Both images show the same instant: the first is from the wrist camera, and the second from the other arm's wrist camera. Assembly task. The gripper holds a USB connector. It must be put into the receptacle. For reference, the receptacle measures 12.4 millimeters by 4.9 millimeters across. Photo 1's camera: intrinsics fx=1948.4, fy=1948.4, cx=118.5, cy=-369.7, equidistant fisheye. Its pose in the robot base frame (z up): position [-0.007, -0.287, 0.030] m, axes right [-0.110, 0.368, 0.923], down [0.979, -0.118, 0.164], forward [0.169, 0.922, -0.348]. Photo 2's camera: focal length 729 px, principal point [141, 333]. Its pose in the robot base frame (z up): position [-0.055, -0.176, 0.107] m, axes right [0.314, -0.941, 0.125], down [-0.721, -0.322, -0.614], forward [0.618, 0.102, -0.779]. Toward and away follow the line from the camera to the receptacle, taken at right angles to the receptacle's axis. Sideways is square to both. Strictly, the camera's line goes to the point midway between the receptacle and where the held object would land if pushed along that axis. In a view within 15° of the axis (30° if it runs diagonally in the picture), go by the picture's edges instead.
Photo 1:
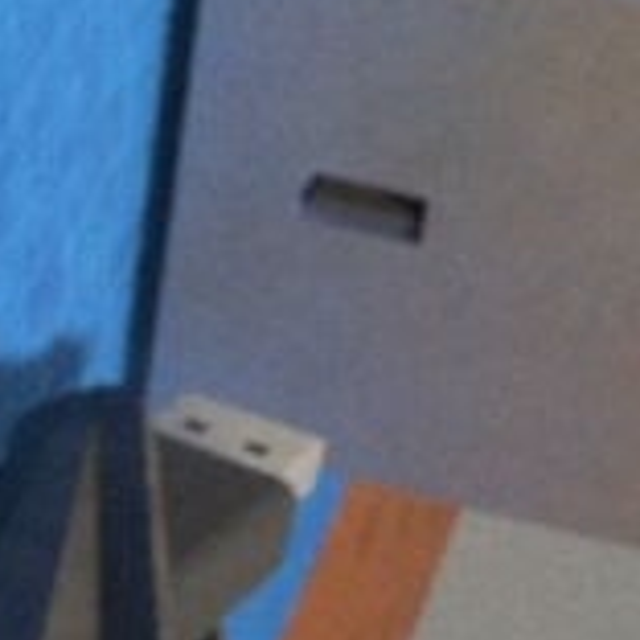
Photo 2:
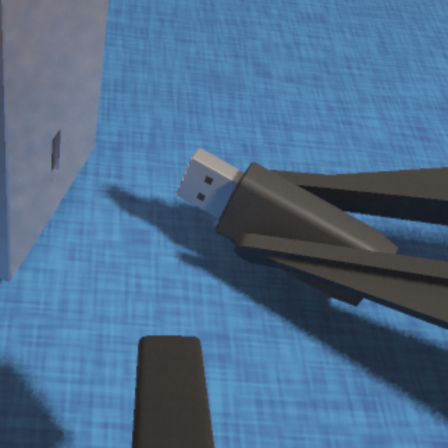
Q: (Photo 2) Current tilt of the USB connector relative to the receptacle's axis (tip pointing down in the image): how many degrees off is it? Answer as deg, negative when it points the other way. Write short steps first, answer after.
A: Tip at [187, 171]
30 mm back along its center line: [301, 235]
If it were straight, that would be at [312, 211]
The difference has a component of 26.8 px down in the image
At about 4.51 px/mm, that's 26.8 / 4.51 = 5.9 mm
Its back end leans asin(5.9 / 30) = 11° that way, so its tip points up in the image
So: -11
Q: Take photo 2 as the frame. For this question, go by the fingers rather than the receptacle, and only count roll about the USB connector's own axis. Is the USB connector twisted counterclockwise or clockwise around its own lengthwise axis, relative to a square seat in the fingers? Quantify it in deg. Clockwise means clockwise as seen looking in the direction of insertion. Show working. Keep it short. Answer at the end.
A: Across its tip, its midline runs from [179, 189] to [195, 151]
Square in the fingers, that would run from [184, 182] to [189, 159]
So it's rolled about 26° clockwise
So: 26 deg clockwise
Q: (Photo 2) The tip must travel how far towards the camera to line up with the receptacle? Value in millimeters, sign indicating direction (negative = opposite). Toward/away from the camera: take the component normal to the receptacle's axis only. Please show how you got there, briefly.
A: Photo 2: tip at [187, 171], receptacle at [55, 156]
Photo 1: tip at [251, 439], receptacle at [359, 207]
Let g be the gap along the axis, d the offset away from photo 2's camera, and s the offset downward in photo 2
s ≈ -5.6 mm
In photo 2 it looks 29.6 mm out along the axis: 0.96 g + 0.28 d = 29.6
In photo 1 it looks 20.4 mm out along the axis: 0.46 g + 0.84 d - 0.27 s = 20.4
Solving: g = 28.9 mm, d = 6.7 mm
So: 6.7
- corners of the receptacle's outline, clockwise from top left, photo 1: [299, 167], [429, 199], [420, 247], [291, 215]
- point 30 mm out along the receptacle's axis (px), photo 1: [259, 355]
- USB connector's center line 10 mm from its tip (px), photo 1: [195, 481]
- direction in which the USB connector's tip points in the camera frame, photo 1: [0.48, 0.04, 0.88]
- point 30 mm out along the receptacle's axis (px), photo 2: [180, 195]
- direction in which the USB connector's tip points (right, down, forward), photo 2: [-0.86, -0.50, 0.07]
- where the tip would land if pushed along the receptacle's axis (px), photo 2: [69, 134]
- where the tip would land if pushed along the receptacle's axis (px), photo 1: [348, 288]
